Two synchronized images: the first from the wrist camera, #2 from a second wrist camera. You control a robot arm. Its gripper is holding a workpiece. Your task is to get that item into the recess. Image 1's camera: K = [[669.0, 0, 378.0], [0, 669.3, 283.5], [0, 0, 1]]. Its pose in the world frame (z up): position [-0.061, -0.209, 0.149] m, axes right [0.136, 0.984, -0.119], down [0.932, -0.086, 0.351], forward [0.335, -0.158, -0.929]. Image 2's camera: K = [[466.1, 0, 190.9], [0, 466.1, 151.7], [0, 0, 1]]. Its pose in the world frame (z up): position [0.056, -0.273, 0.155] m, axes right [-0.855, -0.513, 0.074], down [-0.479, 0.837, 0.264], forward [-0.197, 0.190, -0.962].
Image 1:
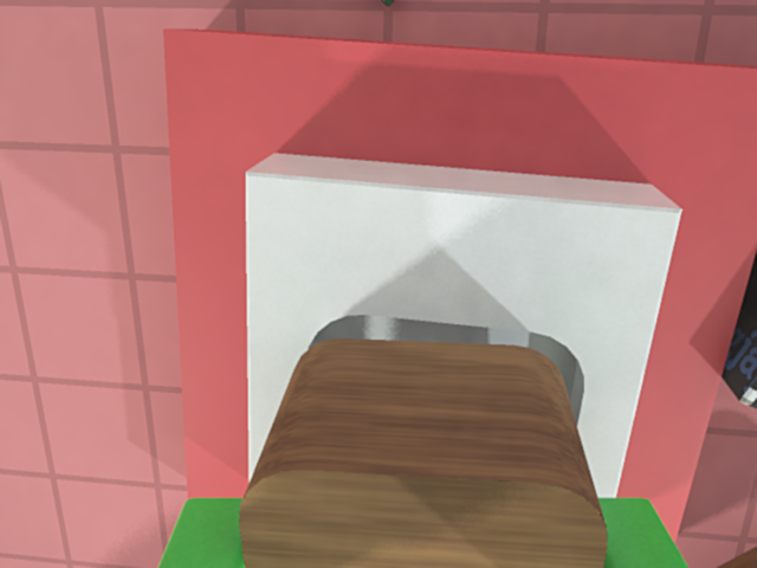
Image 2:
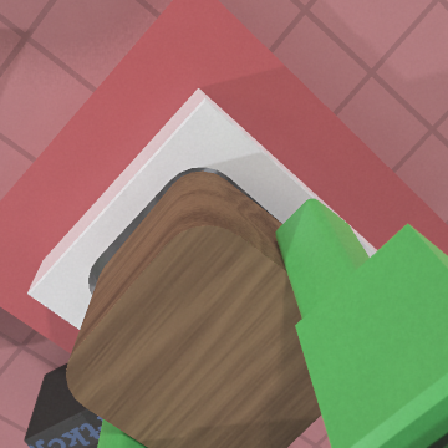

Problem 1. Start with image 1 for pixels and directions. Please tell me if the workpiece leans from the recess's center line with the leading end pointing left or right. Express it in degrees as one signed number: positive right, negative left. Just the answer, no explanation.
-2

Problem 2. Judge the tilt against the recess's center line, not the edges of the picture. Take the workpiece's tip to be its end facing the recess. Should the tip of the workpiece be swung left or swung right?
It should be swung right.

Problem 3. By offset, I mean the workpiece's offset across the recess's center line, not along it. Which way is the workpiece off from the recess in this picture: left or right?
left

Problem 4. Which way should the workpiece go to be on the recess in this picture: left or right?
right

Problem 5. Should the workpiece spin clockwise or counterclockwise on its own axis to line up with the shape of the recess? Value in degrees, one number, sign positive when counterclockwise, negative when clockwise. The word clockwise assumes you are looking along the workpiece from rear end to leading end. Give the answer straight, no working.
-3

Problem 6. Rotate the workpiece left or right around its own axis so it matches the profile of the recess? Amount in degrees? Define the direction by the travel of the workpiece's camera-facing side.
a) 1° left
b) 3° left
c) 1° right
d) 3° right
d

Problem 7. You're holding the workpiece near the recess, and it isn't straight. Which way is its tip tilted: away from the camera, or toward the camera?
toward

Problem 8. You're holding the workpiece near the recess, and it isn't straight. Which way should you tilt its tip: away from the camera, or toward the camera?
away
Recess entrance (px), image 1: (434, 444)
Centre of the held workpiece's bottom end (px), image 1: (424, 454)
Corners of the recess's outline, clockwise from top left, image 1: (306, 308), (594, 338), (549, 567), (301, 533)
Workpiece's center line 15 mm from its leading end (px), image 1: (421, 512)
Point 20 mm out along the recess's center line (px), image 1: (429, 515)
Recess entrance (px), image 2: (203, 275)
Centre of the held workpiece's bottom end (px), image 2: (209, 277)
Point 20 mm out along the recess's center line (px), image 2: (211, 320)
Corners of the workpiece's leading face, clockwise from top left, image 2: (195, 156), (335, 264), (220, 384), (84, 290)
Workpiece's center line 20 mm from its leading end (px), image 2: (213, 322)
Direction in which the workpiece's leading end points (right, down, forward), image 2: [-0.01, -0.25, 0.97]
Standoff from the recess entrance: 3.5 mm
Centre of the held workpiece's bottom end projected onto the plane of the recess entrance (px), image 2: (207, 271)
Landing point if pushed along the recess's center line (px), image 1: (425, 443)
